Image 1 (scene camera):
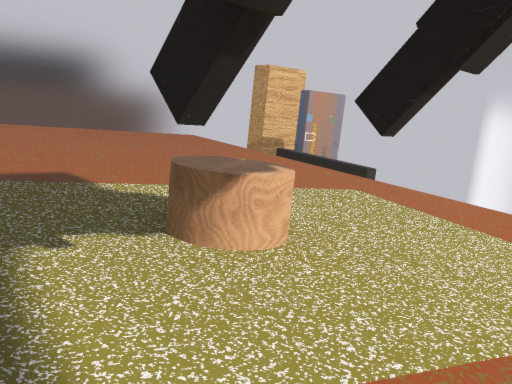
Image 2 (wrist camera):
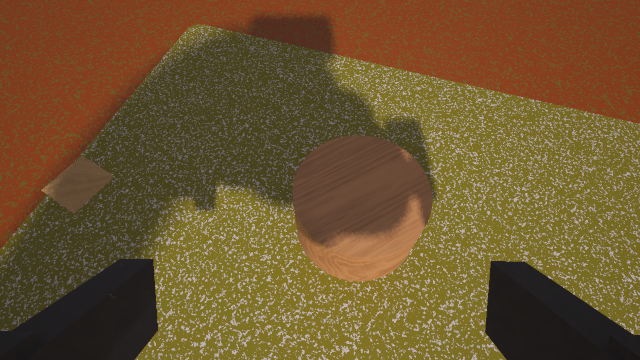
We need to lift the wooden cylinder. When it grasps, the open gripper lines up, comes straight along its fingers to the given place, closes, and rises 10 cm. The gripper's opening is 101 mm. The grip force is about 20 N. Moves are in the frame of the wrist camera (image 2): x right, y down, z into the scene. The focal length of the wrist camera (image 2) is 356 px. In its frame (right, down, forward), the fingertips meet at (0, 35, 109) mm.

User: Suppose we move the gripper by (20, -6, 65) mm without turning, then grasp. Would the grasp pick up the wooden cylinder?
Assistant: Yes

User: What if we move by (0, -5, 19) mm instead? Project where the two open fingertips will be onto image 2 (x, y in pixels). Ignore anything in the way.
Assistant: (180, 262) and (462, 263)

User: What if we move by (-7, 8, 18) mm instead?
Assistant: (159, 300) and (442, 302)

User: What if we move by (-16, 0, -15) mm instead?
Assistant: (70, 312) and (452, 315)

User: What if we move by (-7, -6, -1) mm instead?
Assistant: (129, 276) and (464, 278)

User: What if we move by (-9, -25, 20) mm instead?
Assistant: (156, 208) and (434, 210)

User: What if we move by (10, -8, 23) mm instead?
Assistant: (210, 253) and (484, 254)

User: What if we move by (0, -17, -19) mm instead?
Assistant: (121, 253) and (523, 255)
